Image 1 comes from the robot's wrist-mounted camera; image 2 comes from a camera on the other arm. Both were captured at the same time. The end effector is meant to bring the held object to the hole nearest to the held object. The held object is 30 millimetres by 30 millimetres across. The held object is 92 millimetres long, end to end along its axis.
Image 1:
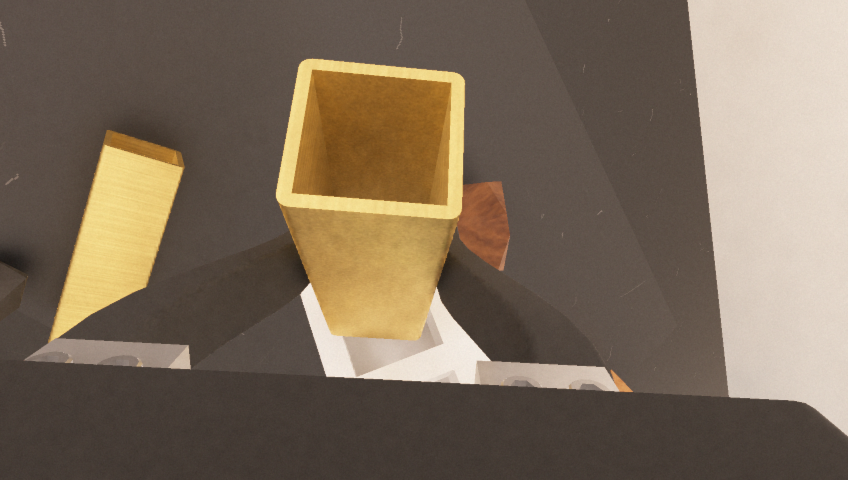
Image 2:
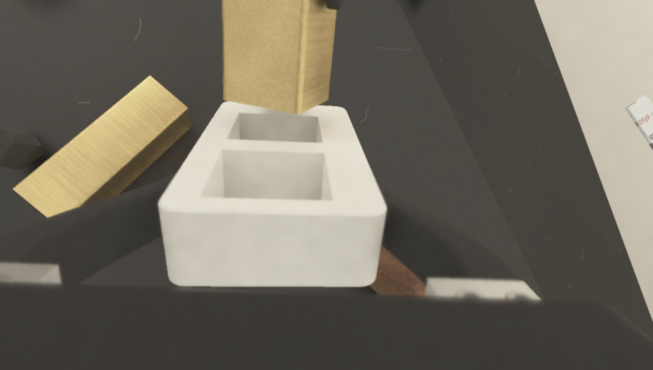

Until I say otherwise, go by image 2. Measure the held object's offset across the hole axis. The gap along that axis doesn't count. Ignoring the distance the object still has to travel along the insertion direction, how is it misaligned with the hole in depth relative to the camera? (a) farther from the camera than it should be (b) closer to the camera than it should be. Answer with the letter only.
a

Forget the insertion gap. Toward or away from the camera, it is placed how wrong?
Too far away from the camera

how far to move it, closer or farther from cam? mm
closer, 6.3 mm

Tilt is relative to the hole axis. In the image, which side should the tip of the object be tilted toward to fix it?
Right
